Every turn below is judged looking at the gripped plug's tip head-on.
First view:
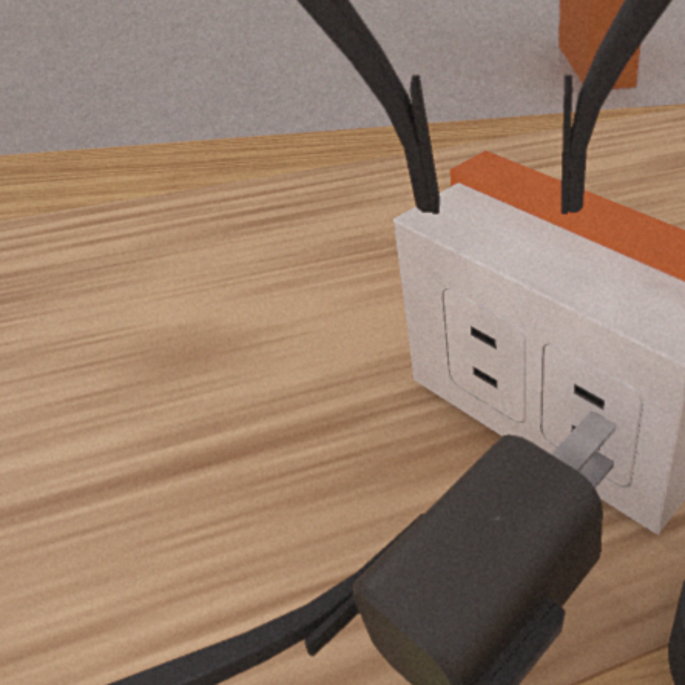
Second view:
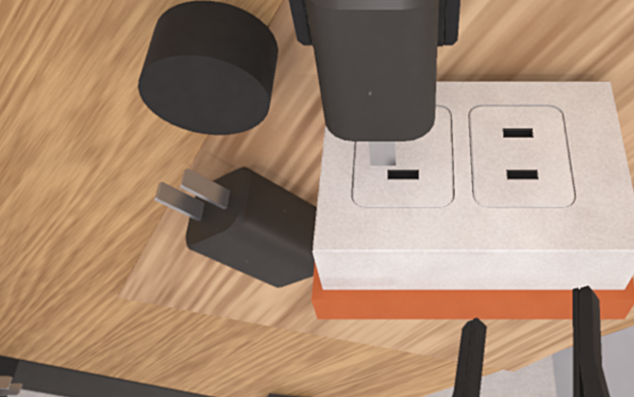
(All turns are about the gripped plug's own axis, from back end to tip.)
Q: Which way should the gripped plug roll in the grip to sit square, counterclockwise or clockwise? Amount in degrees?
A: 0°
